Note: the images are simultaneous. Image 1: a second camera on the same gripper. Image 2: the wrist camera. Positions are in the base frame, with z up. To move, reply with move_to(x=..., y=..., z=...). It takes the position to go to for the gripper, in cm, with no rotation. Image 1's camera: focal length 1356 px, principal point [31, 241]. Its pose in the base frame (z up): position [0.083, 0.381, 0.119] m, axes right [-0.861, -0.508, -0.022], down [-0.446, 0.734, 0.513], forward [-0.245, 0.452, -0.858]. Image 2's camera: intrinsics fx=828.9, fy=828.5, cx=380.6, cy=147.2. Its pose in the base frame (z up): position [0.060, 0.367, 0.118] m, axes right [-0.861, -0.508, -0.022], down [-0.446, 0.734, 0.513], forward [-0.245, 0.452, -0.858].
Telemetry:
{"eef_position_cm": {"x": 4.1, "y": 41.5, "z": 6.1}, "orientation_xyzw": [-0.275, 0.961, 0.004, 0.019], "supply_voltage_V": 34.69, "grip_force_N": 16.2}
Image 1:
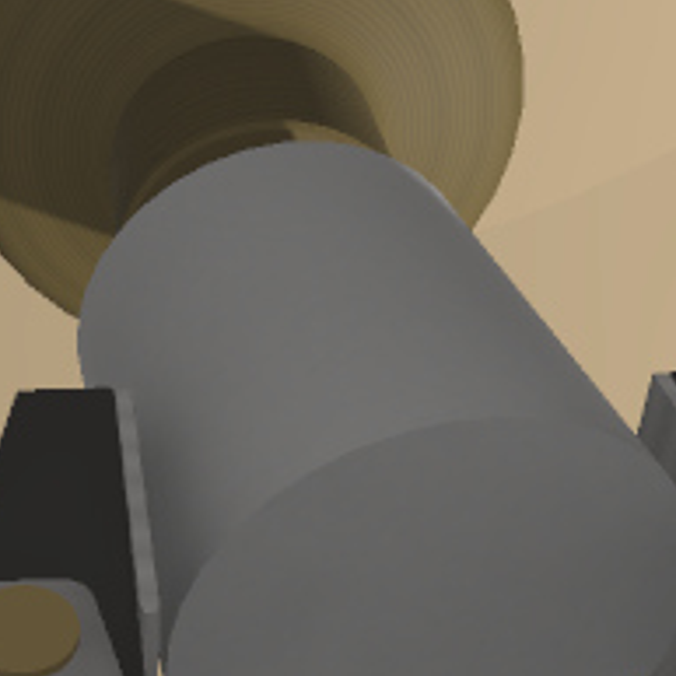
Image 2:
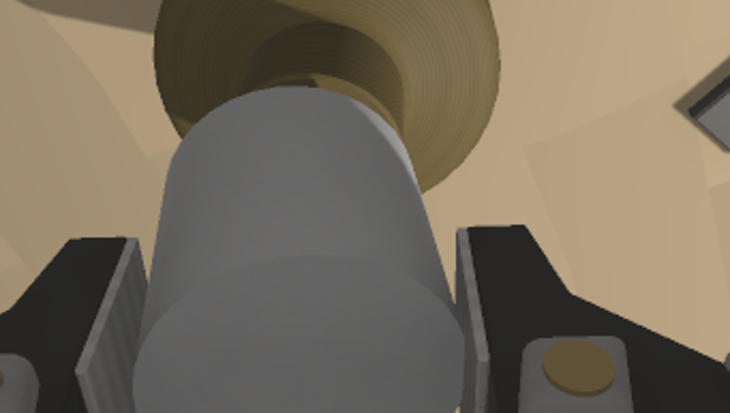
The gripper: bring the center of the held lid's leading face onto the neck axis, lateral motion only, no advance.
move_to(x=3.9, y=41.6, z=6.1)

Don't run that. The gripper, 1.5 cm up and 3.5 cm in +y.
move_to(x=4.1, y=45.0, z=7.6)
